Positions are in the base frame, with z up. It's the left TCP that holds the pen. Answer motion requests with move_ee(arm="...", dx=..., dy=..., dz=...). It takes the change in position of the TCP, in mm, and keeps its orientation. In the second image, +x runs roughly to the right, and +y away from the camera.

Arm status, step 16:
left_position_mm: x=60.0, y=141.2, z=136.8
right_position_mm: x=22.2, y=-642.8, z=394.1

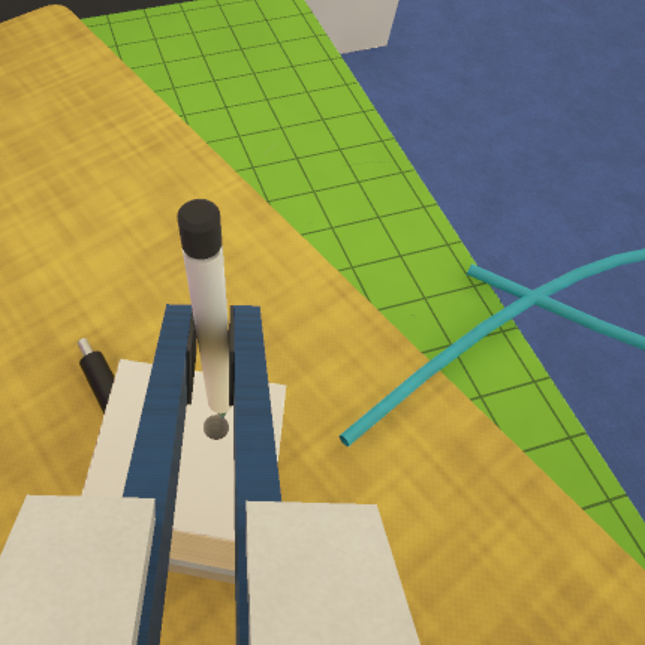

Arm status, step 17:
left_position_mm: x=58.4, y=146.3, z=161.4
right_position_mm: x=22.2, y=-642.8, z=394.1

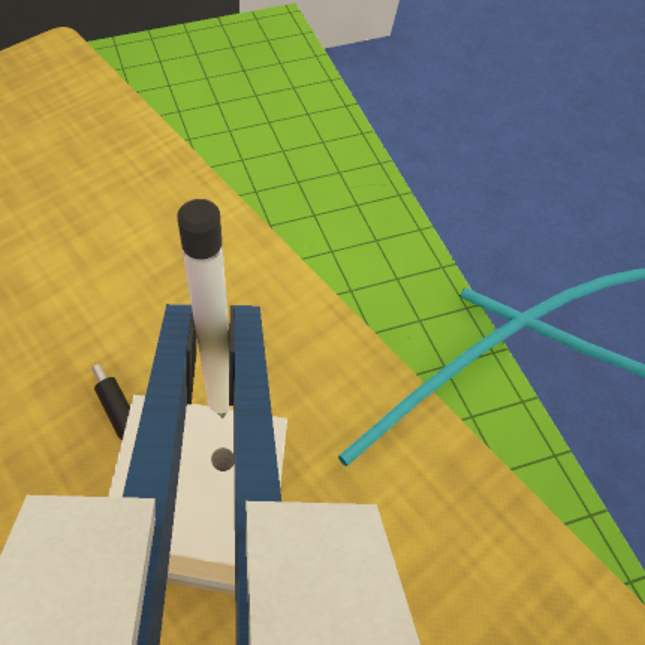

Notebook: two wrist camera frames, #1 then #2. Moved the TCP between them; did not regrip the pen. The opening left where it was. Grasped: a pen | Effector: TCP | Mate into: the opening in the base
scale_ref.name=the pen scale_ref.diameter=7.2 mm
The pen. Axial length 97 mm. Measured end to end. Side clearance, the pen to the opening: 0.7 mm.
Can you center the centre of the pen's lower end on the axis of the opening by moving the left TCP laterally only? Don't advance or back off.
move_ee(arm="left", dx=0.3, dy=2.3, dz=0.0)
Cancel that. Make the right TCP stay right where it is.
move_ee(arm="right", dx=0.0, dy=0.0, dz=0.0)
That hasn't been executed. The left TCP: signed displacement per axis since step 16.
x=-1.6, y=5.1, z=24.6
